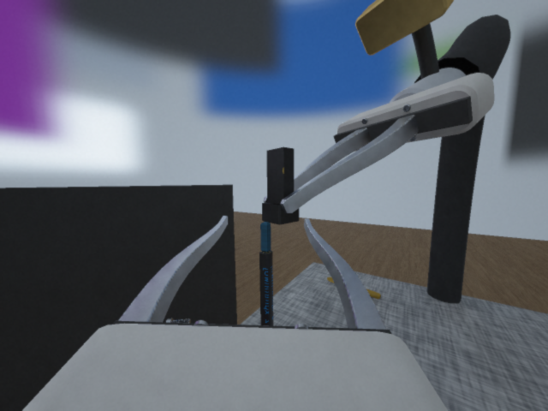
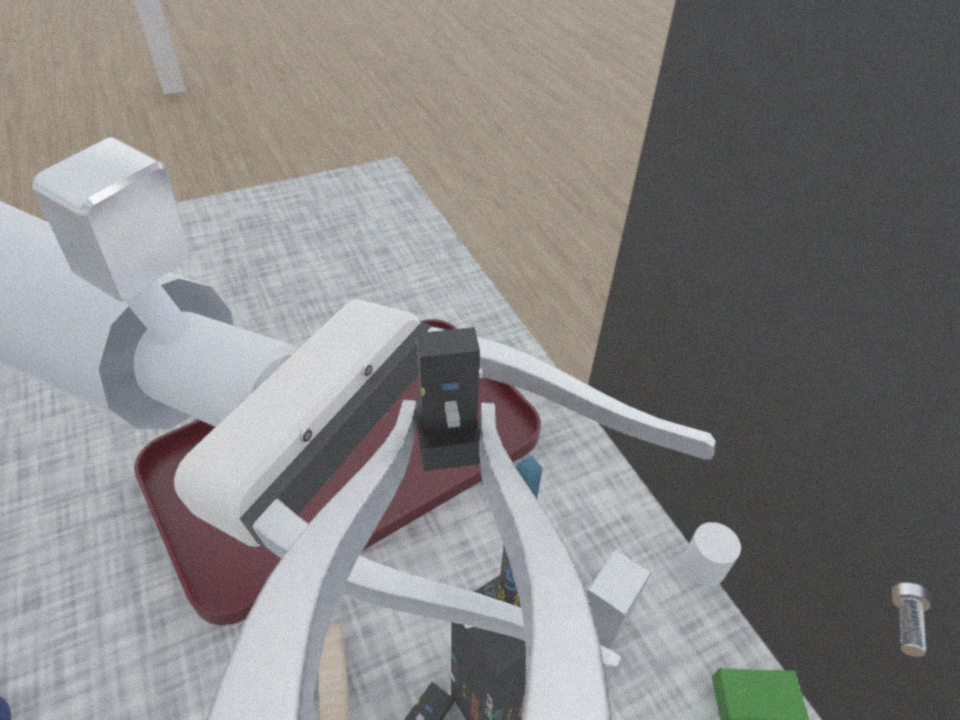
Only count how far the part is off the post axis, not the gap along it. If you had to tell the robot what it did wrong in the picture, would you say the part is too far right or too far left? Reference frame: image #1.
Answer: I'd say it's too far right.
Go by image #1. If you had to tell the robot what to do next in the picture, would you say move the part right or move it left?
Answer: I'd say move it left.
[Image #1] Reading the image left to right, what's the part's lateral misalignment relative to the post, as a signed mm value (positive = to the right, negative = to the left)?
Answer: +10 mm
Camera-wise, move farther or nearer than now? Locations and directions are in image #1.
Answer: Farther
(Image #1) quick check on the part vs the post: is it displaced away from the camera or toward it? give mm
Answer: toward the camera, 22 mm
